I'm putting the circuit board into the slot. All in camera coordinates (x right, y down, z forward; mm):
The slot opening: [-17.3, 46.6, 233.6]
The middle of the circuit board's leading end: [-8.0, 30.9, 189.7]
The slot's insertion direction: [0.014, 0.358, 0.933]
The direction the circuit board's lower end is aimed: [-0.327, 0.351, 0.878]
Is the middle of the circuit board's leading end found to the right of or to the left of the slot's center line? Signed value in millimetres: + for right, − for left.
9.9
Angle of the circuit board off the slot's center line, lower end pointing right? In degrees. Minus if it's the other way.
-19.9
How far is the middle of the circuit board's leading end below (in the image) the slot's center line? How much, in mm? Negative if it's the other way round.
1.1
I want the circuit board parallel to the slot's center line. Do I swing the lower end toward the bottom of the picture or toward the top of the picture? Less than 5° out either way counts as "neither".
neither
